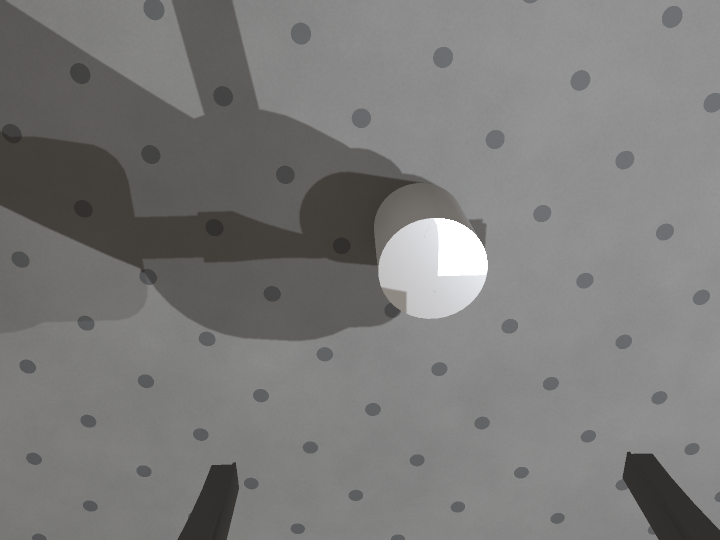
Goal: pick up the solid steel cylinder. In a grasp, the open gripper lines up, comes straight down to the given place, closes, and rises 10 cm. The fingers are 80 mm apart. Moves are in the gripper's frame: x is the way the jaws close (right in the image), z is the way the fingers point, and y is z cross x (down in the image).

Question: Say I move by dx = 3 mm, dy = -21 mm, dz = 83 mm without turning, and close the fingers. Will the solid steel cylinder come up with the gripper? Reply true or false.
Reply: true

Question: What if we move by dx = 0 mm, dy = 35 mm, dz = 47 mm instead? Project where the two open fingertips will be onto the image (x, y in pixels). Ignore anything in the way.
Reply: (277, 457) and (542, 450)

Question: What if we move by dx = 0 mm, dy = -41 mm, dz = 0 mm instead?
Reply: (213, 293) and (658, 281)
